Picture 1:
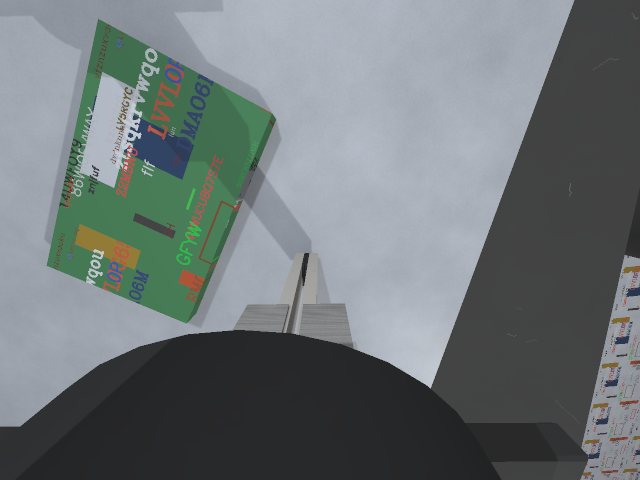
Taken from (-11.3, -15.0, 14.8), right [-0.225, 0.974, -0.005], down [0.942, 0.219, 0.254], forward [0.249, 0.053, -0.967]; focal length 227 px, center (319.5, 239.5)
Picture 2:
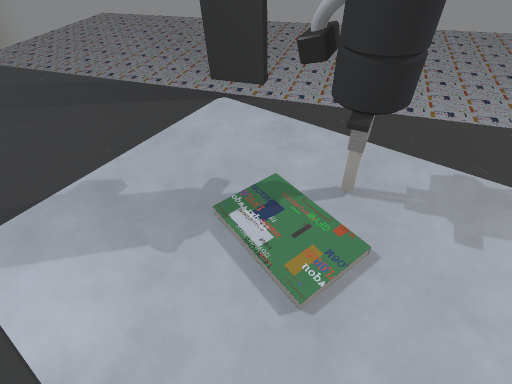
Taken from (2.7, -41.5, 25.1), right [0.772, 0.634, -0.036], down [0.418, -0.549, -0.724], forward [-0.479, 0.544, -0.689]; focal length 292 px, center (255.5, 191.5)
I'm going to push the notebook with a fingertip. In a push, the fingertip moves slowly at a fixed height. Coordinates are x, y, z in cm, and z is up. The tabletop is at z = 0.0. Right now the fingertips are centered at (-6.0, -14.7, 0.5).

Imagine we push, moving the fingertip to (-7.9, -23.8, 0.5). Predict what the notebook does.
It slides along with almost no turn.

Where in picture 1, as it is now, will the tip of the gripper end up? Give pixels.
(170, 203)

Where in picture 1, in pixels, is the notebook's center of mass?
(157, 195)
